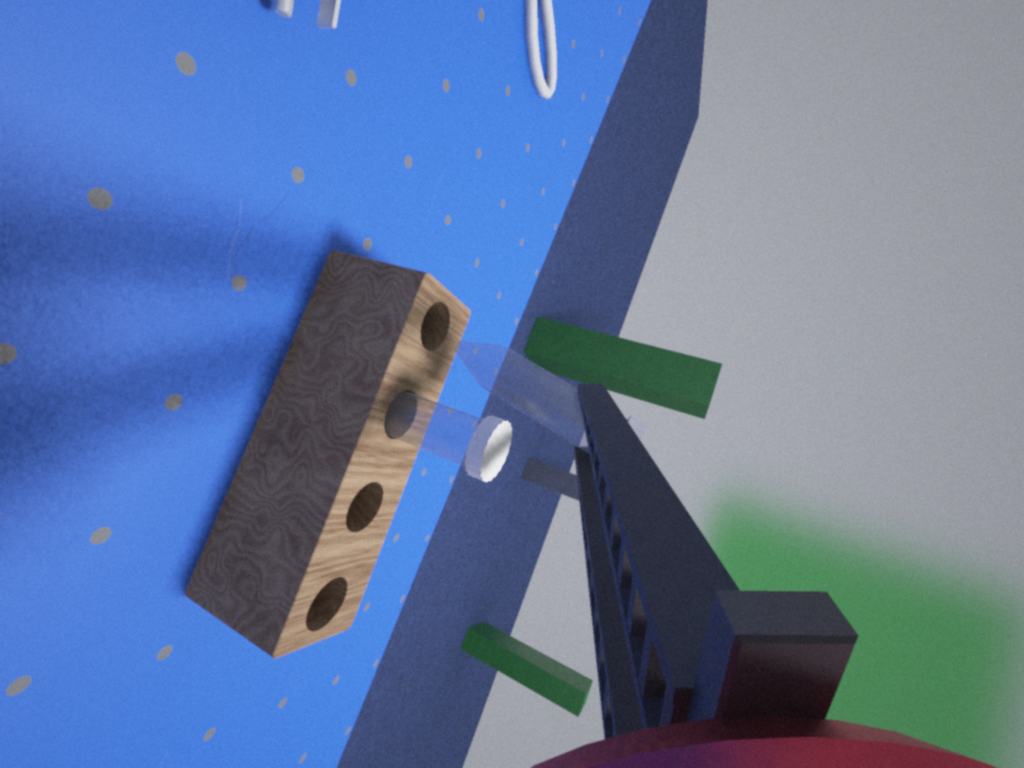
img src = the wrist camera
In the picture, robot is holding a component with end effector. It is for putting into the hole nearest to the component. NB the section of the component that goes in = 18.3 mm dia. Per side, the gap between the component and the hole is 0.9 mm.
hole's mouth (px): [435, 326]
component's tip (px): [458, 345]
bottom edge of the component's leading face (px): [455, 350]
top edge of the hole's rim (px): [442, 302]
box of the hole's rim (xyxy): [420, 301, 450, 350]
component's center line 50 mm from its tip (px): [567, 411]
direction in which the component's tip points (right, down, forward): [-0.84, -0.51, 0.18]
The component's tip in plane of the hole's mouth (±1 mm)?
no
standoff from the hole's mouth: 11 mm
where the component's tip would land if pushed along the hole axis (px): [434, 338]
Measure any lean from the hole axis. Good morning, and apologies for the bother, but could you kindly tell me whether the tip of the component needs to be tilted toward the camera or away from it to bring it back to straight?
Away
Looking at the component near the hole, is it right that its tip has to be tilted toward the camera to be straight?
No
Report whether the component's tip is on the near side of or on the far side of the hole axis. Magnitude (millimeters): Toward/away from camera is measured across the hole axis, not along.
far side, 1 mm
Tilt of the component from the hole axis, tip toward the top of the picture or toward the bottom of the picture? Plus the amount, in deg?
up, 14 deg
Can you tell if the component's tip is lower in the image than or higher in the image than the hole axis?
lower
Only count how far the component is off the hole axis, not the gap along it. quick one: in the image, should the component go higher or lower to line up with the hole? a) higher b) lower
a
